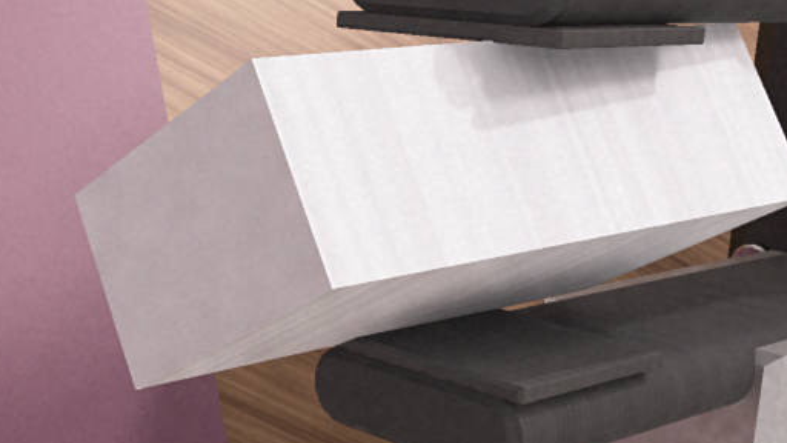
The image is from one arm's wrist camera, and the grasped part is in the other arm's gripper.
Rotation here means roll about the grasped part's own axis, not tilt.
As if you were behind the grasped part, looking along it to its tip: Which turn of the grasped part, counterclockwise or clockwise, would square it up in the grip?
counterclockwise

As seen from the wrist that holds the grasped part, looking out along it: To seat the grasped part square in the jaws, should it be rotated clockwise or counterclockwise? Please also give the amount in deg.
counterclockwise, 31°

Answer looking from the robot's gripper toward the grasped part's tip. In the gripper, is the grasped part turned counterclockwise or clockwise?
clockwise
